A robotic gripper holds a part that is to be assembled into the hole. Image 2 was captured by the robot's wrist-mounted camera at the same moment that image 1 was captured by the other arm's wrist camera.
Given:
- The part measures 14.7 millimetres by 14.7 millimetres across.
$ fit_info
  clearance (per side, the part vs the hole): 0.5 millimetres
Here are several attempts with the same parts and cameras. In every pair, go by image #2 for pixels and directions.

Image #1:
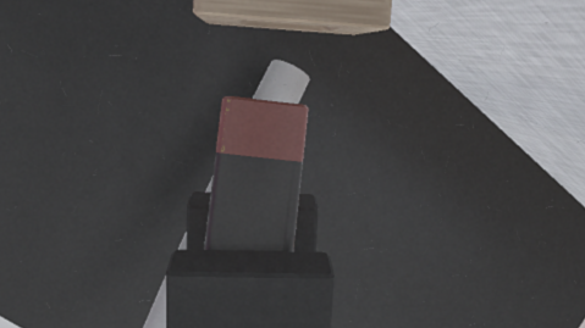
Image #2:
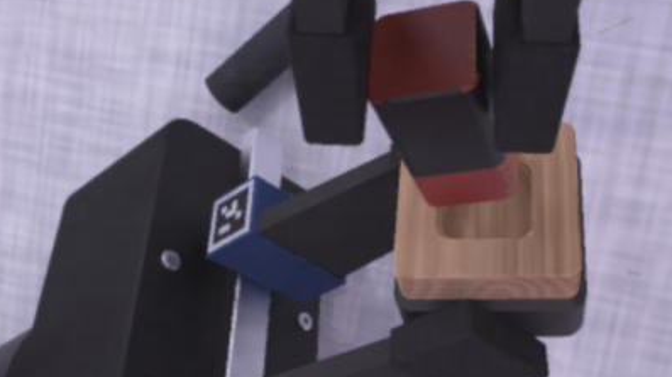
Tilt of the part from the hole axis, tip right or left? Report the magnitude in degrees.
8.9° right
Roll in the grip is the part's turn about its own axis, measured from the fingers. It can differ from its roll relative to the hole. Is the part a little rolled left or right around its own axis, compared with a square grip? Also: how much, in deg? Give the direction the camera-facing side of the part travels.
0.8° right
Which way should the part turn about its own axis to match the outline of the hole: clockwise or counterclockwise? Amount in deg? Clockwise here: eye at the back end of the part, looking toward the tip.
0.9° clockwise
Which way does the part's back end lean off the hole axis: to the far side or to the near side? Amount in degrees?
1.7° to the near side
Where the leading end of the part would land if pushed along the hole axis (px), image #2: [476, 211]
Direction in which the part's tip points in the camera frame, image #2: [0.28, 0.41, 0.87]

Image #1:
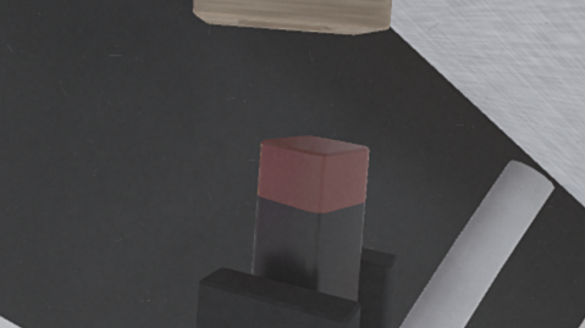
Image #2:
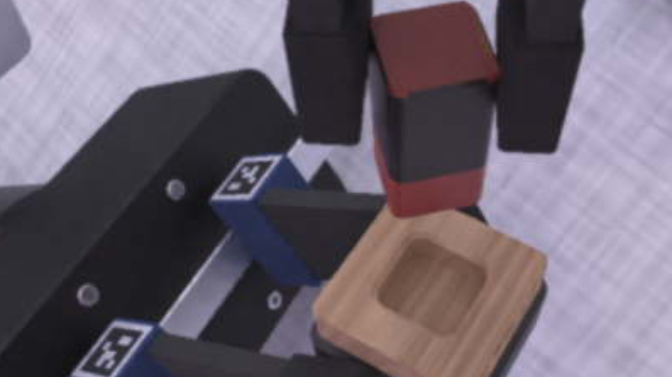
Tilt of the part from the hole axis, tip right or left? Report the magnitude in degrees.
0.0°
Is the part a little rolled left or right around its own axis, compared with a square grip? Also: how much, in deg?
16.8° right
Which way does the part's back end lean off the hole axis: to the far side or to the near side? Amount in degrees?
0.0°
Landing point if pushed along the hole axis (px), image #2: [424, 243]
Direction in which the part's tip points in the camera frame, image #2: [-0.01, 0.50, 0.87]

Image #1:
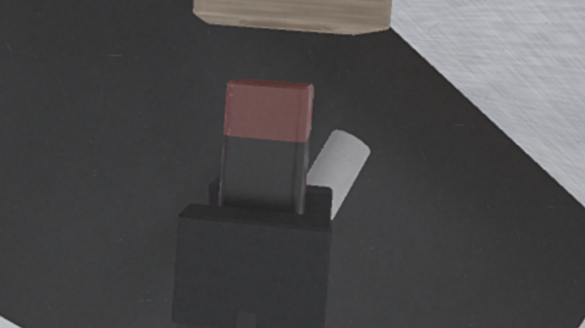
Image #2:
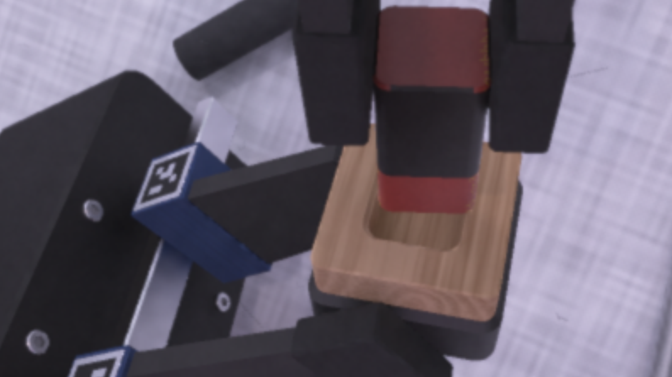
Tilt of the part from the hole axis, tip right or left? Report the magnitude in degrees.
0.0°
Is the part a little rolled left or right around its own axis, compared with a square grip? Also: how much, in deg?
1.1° right
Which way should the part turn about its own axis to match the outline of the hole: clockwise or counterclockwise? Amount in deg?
9.9° clockwise
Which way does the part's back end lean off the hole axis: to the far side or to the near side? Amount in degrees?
0.1° to the near side
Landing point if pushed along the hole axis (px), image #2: [425, 212]
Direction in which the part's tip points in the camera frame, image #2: [-0.01, 0.50, 0.87]
